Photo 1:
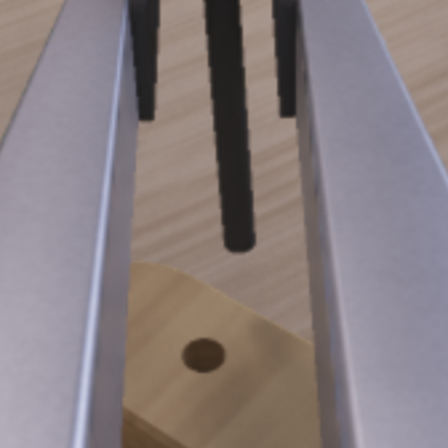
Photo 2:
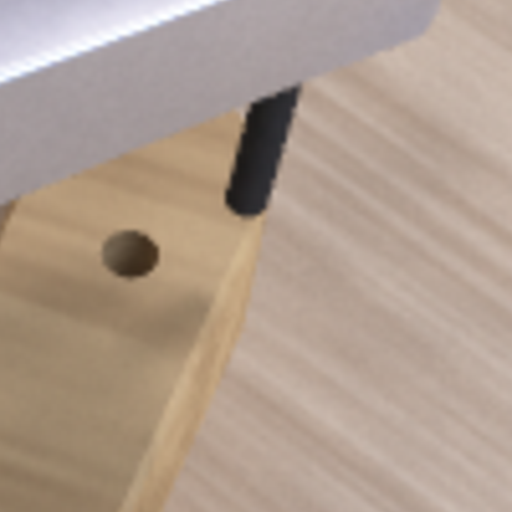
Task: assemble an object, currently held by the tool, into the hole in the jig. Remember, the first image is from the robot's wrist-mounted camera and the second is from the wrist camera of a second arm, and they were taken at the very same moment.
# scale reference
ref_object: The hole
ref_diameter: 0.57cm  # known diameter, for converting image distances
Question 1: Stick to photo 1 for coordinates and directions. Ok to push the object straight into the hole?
Not yet. Swing the object's back end 5 degrees closer to the camera, pivoting on its bottom. Shift the object 5 mm left and 9 mm closer to the camera. Then push it straight in.
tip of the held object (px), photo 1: (239, 244)
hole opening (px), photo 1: (203, 355)
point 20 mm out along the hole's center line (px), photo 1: (197, 251)
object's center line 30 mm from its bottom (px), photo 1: (225, 48)
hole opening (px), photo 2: (130, 254)
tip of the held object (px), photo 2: (245, 202)
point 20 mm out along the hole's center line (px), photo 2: (146, 124)
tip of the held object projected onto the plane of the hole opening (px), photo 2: (232, 274)
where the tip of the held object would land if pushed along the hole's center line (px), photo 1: (241, 301)

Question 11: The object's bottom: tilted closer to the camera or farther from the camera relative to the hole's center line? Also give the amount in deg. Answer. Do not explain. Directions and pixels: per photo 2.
closer, 4 degrees
